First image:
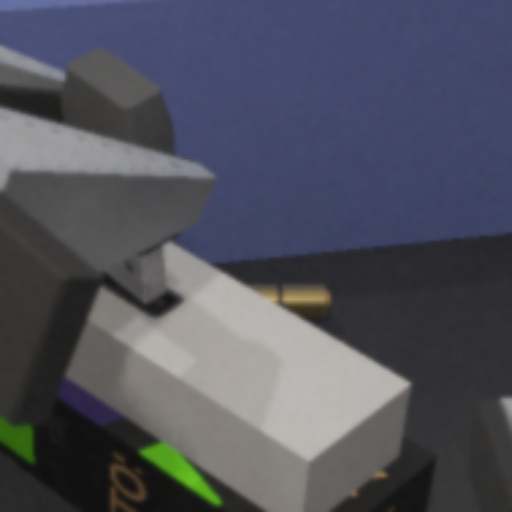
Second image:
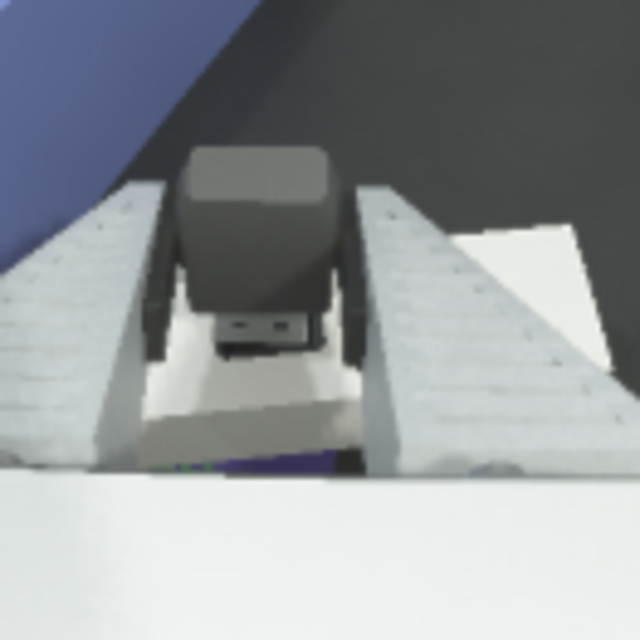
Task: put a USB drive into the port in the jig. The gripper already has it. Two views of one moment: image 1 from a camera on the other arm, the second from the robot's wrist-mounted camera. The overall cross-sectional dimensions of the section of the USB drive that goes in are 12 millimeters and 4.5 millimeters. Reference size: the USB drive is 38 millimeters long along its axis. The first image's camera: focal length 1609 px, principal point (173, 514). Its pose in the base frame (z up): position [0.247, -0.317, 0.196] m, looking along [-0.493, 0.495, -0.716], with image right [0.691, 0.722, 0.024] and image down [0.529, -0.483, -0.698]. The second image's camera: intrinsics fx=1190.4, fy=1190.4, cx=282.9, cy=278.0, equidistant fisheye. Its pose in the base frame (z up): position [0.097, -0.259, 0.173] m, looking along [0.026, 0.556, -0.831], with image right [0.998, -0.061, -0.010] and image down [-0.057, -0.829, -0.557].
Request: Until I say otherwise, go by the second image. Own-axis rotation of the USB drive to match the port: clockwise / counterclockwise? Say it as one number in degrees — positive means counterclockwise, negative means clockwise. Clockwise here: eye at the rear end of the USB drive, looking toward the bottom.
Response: 7

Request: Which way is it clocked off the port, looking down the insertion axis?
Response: Clockwise

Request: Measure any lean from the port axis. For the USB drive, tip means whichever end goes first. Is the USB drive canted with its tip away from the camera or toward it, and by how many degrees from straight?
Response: Tip away from the camera, 7°

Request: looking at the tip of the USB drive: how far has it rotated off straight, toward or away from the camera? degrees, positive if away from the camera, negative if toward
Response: +7°

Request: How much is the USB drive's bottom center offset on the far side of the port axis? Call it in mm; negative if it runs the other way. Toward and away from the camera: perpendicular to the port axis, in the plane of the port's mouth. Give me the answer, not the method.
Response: -0.3

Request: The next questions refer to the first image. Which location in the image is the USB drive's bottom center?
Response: (132, 279)

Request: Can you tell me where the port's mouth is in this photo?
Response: (138, 289)

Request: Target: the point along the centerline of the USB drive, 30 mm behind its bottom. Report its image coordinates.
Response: (117, 123)

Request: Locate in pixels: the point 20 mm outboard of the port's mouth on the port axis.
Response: (139, 182)

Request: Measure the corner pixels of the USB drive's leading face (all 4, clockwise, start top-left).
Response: (98, 267), (120, 254), (167, 291), (145, 305)

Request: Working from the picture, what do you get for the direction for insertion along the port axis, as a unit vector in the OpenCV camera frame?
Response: [-0.02, 0.70, 0.72]

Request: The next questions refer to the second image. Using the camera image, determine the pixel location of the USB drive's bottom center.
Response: (261, 328)

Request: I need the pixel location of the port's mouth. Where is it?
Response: (268, 332)

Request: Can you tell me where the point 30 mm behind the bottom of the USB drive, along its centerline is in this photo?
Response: (258, 212)

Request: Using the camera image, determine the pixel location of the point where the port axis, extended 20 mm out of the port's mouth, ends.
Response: (265, 244)

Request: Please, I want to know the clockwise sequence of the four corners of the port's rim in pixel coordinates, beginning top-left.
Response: (219, 320), (314, 310), (319, 344), (222, 354)

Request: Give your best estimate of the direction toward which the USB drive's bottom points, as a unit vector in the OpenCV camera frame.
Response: [-0.01, 0.46, 0.89]

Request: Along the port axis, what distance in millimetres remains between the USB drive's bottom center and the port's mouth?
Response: 1.7 mm

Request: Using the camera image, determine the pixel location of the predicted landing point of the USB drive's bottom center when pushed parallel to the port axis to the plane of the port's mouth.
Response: (261, 334)

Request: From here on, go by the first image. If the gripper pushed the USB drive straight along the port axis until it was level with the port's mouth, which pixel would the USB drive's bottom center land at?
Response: (132, 287)
